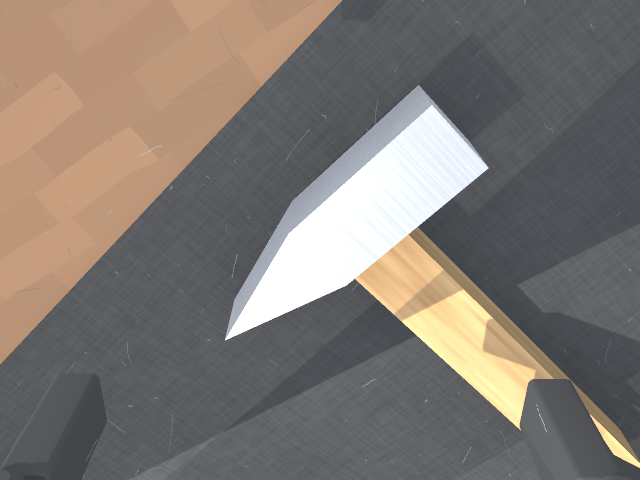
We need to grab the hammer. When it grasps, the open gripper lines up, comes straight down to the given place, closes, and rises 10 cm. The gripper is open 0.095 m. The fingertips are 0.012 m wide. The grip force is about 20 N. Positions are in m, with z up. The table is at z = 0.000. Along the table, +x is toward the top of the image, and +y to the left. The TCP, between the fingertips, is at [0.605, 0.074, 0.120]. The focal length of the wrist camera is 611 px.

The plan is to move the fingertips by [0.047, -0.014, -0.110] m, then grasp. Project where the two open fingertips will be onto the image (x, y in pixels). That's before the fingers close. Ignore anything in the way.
[221, 83] and [490, 87]

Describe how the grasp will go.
It slips out as the fingers close.

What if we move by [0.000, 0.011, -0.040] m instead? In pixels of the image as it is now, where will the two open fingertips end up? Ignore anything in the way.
[109, 304] and [443, 308]

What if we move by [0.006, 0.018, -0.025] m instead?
[60, 314] and [427, 319]

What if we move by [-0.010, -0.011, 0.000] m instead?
[157, 431] and [563, 436]

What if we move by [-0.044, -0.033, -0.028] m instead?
[265, 449] and [582, 453]
